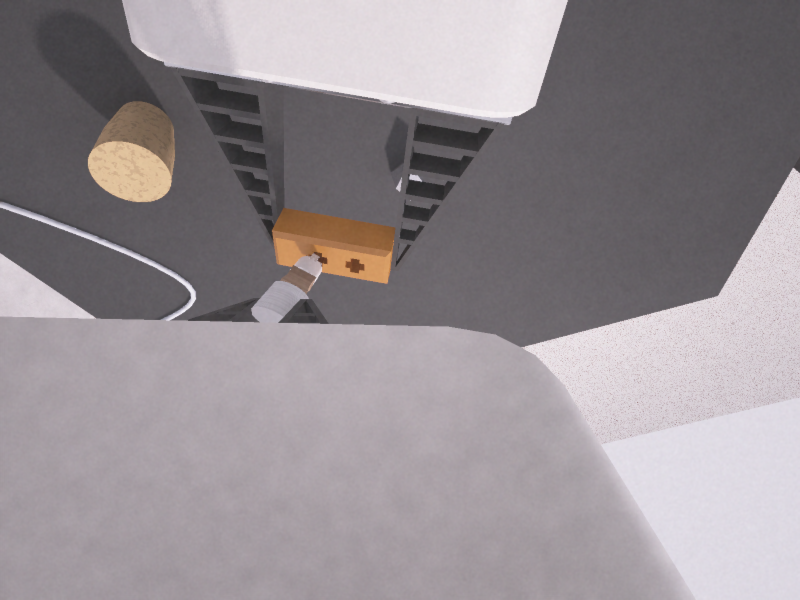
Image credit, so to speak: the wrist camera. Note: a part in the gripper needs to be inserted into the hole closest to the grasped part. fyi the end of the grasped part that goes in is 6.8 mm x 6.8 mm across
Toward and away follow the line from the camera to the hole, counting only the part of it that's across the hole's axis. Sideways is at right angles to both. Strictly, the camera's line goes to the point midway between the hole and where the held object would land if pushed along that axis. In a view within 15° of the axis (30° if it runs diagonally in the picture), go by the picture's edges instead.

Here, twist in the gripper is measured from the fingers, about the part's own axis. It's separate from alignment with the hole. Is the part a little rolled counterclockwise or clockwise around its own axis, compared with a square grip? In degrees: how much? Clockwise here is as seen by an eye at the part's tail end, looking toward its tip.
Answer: 29° clockwise
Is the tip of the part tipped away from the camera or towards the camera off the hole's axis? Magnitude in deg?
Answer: 28° away
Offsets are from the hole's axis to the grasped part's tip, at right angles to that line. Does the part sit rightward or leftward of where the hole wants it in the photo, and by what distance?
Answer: Leftward, 1.4 mm
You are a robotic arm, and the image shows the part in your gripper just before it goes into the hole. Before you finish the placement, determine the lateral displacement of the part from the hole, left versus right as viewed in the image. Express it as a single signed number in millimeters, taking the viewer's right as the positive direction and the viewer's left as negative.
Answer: -1.4 mm
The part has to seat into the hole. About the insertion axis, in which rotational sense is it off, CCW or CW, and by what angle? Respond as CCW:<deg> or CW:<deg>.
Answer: CW:21
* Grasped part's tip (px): (312, 261)
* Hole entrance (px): (317, 259)
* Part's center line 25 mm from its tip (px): (298, 282)
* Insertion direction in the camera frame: [0.14, -0.74, 0.66]
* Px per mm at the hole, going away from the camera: 1.7
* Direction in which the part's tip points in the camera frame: [0.02, -0.35, 0.94]
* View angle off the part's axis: 20°
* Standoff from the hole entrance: 1.8 mm
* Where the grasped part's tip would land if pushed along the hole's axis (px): (314, 258)
